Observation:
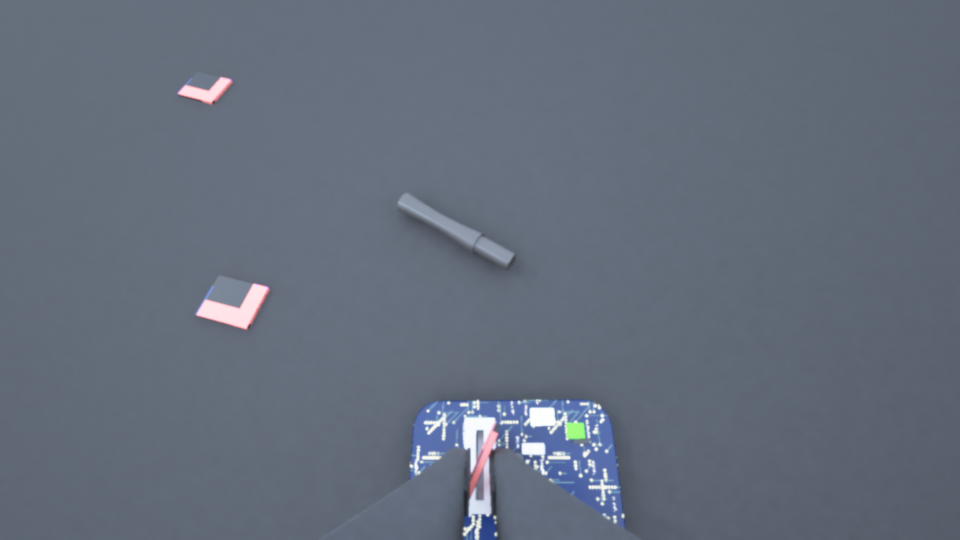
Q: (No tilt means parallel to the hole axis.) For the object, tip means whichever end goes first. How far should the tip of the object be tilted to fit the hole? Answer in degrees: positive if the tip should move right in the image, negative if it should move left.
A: +4°
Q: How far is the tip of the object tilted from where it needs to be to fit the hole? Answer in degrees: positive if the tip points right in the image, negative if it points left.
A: -4°
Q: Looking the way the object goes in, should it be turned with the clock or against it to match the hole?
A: Against it
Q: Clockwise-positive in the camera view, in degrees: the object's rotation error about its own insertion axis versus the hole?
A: 26°
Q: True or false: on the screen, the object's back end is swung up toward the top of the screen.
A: False
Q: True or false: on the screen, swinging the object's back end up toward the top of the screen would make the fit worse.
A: False
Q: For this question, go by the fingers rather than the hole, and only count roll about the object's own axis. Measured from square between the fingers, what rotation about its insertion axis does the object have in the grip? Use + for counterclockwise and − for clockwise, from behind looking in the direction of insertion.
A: -26°
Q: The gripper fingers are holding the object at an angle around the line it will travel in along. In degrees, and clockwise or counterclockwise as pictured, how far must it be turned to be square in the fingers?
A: 26 degrees, counterclockwise
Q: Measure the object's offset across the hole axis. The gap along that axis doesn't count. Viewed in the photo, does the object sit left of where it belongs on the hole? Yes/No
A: No
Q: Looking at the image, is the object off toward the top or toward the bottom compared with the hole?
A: It's off toward the top of the image.
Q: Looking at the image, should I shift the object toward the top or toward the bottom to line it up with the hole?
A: Shift it toward the bottom of the image.
